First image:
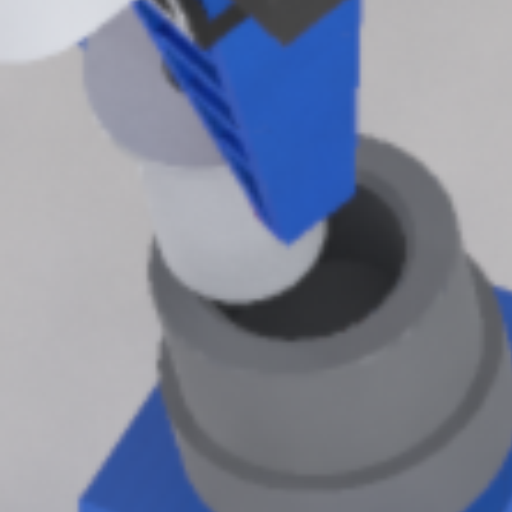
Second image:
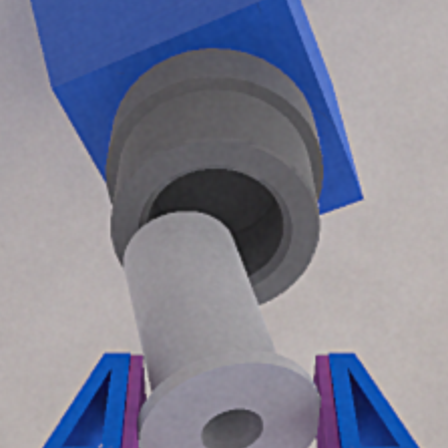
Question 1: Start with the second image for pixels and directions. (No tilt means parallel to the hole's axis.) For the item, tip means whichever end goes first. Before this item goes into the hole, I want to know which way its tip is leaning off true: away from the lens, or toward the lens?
Toward the lens
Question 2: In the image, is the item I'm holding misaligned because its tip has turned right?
No
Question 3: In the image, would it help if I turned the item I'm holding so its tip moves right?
Yes
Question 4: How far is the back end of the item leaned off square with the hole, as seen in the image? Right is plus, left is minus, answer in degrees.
12°
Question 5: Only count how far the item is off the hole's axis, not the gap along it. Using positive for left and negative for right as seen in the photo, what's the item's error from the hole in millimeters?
+5.1 mm
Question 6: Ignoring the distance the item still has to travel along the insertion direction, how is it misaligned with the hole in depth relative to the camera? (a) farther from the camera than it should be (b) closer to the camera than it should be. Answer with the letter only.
a
